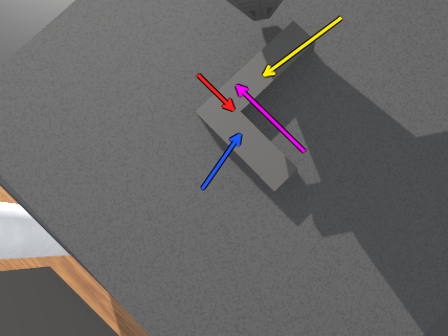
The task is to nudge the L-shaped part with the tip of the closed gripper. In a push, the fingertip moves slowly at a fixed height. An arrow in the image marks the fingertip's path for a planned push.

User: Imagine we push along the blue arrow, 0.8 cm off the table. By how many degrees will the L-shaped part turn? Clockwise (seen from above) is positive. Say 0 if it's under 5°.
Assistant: 0
